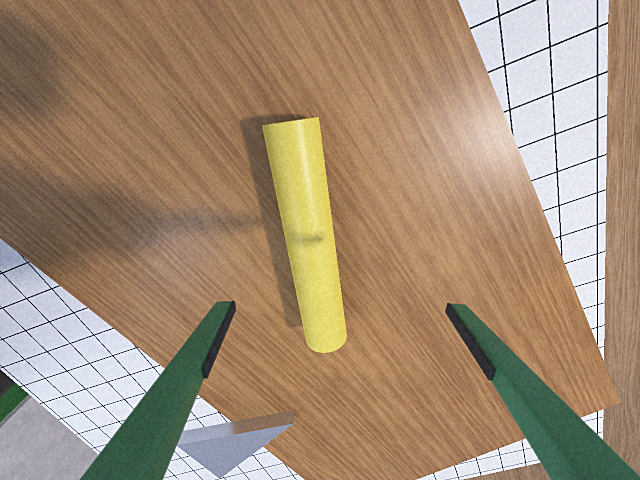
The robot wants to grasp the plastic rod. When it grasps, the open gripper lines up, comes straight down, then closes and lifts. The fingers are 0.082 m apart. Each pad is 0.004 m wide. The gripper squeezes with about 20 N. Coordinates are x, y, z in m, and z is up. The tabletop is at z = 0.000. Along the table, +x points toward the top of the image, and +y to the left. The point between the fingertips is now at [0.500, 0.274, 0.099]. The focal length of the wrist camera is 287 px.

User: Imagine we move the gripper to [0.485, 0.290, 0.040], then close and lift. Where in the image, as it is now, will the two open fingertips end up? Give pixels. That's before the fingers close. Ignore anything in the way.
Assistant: [239, 265] and [375, 267]

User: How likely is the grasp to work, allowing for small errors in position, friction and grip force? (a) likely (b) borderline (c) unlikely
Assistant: c
